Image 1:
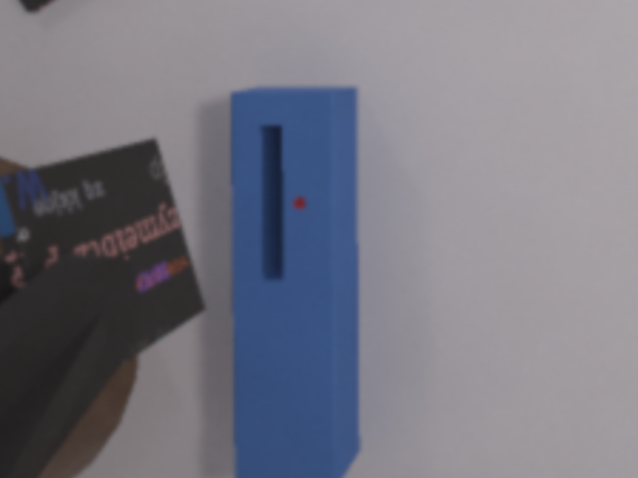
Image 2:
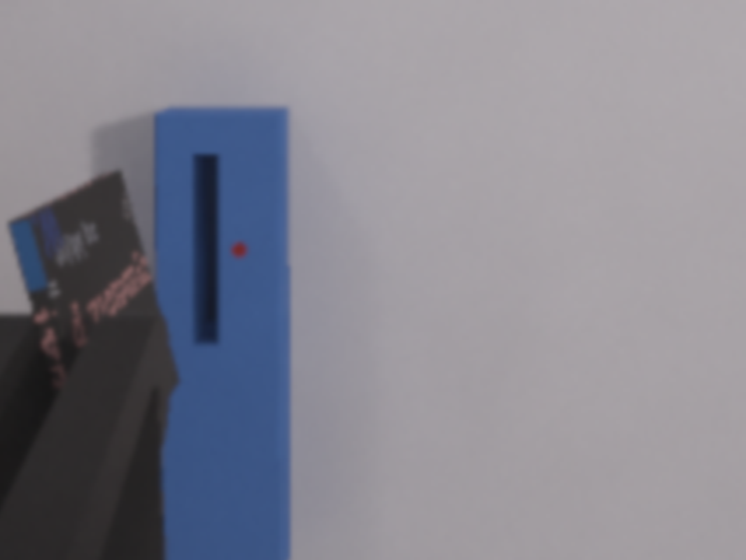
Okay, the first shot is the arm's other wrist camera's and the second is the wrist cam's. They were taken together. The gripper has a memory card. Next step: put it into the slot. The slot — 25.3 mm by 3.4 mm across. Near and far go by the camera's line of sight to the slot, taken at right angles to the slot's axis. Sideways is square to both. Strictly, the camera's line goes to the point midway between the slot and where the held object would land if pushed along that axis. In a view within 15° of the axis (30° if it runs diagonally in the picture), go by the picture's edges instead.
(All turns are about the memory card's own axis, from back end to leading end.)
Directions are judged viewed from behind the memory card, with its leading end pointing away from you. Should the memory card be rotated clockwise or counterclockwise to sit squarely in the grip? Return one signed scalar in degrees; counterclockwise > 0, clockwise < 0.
-15.4
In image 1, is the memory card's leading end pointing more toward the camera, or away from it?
away
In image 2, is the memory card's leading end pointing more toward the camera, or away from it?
away
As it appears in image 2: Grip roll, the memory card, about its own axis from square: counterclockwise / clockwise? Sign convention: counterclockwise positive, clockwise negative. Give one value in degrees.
15.4
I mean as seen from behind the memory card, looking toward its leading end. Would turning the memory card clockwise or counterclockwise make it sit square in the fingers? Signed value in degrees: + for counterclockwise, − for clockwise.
-15.4
